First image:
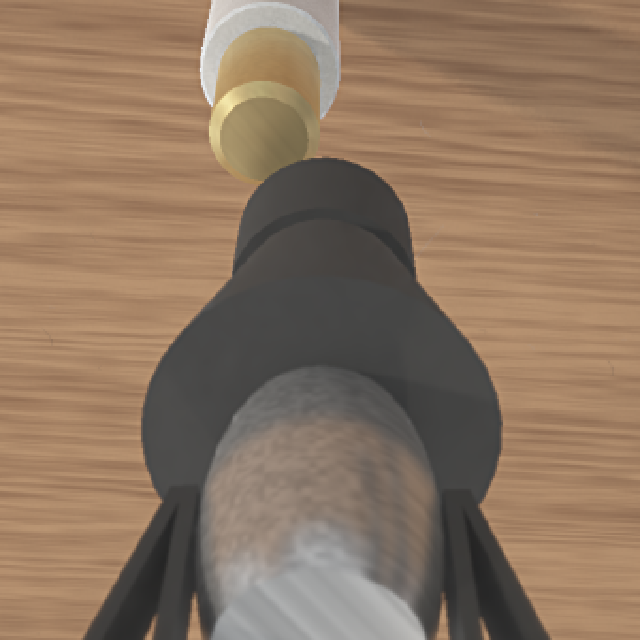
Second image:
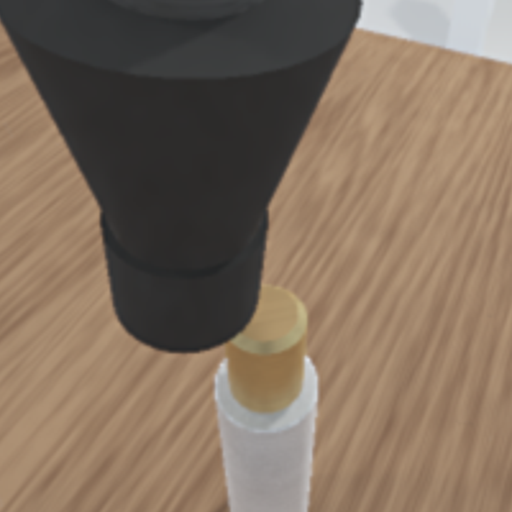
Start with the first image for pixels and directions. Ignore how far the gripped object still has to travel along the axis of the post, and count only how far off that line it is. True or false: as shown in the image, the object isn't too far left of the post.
True

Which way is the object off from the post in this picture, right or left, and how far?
Right, 11 mm

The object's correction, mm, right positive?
-11 mm

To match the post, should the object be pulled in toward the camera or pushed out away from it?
Pulled in

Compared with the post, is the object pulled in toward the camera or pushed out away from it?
Pushed out

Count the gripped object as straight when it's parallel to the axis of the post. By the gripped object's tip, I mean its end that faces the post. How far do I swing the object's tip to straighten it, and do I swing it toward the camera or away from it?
6°, toward the camera

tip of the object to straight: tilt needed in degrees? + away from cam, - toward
-6°

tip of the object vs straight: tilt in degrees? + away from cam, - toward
+6°
